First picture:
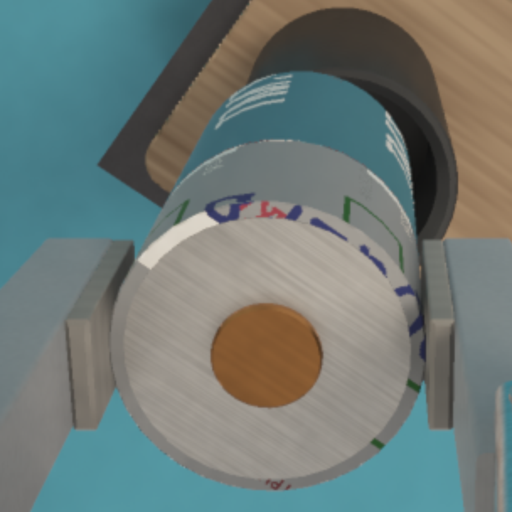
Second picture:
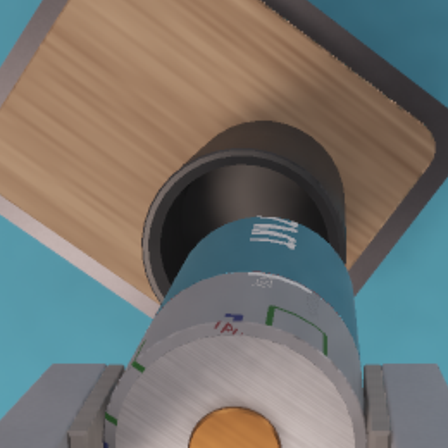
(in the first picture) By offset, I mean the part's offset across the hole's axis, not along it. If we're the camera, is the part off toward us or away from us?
toward us

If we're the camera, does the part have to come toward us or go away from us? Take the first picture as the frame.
away from us

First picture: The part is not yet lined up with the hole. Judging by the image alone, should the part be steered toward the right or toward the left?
Toward the right

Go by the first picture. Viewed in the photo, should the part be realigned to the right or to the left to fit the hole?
Right
